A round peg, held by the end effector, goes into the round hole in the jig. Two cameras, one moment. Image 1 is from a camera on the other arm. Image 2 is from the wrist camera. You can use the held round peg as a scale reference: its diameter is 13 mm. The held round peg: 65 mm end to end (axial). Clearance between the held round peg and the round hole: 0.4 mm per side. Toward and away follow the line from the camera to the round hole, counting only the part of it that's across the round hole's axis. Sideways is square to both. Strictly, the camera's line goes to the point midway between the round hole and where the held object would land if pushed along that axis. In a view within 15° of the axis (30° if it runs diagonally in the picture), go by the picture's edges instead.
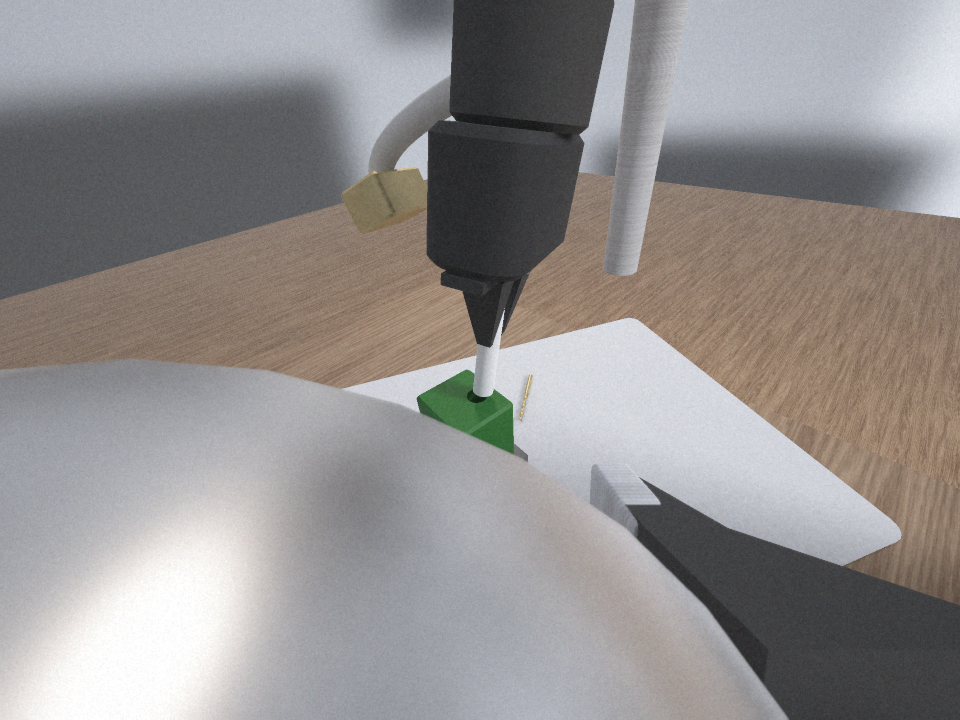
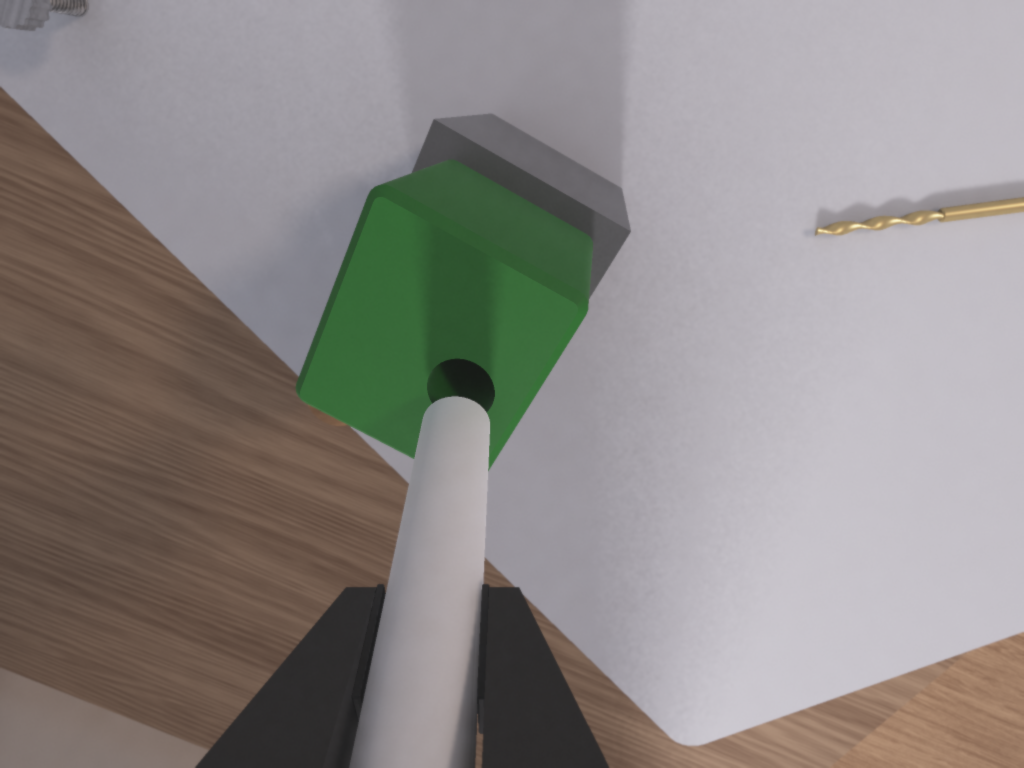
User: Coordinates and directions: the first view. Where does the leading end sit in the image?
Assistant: (482, 391)

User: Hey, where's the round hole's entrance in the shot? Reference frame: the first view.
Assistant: (477, 395)

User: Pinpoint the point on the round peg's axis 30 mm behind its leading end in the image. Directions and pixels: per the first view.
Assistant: (487, 352)

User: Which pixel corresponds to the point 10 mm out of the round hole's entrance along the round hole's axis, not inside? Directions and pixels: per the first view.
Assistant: (475, 384)

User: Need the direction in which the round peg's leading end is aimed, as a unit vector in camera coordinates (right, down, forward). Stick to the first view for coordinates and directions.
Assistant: [-0.09, 0.84, 0.54]

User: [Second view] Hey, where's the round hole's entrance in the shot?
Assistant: (460, 390)

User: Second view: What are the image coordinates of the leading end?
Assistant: (456, 421)

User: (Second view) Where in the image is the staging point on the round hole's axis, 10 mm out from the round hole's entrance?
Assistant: (448, 414)

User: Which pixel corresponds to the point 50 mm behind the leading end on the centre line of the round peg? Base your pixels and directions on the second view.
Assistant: (425, 667)

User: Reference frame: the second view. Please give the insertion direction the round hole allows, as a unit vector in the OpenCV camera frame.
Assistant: [0.15, -0.42, 0.89]

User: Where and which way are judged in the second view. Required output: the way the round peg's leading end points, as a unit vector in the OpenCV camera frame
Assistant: [0.00, -0.53, 0.85]

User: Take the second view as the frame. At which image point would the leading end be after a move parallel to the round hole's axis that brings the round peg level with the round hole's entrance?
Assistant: (461, 410)

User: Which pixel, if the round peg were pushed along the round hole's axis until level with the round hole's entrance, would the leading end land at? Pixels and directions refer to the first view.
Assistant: (483, 397)

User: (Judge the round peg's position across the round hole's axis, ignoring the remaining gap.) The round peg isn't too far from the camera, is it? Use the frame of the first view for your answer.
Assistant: No, it isn't.

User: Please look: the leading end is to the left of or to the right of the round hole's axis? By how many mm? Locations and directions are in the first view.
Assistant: Right, 3.9 mm

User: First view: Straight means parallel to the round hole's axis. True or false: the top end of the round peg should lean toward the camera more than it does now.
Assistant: True
